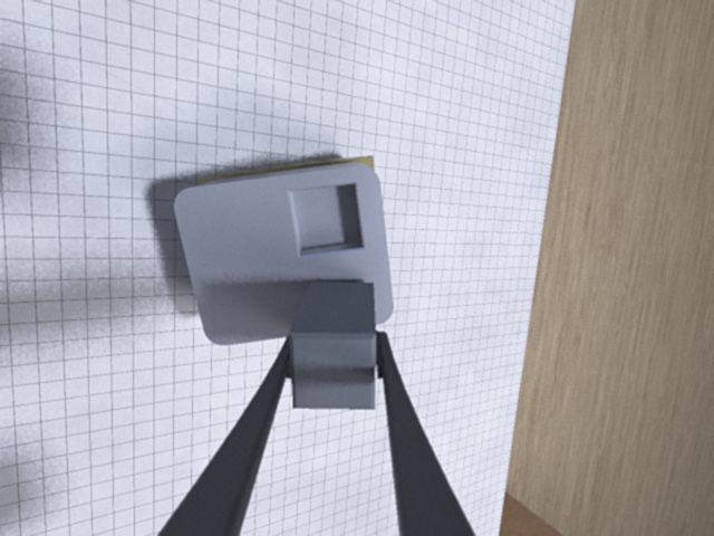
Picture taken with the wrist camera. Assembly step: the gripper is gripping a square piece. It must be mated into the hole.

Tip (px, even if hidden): [342, 310]
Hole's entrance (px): [327, 220]
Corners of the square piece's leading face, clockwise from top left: [314, 284], [370, 284], [369, 336], [315, 335]
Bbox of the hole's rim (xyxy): [289, 183, 363, 256]
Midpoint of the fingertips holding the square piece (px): [338, 335]
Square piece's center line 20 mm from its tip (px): [339, 333]
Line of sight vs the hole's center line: 9°
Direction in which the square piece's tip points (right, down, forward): [0.02, -0.27, 0.96]
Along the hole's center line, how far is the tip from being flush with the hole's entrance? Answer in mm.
Unclear when looking along the axis: roughly 0 to 7 mm. A look from the side would help.
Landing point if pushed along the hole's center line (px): [342, 308]
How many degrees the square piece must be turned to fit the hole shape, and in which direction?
7° counterclockwise
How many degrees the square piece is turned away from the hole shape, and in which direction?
7° clockwise
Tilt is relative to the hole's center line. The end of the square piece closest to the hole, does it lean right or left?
It leans right.
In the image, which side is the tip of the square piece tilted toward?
Right
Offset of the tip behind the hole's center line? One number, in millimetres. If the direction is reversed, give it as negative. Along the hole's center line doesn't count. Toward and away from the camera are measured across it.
33
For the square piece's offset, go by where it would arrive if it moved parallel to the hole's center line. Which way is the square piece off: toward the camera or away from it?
Away from the camera, 33 mm.
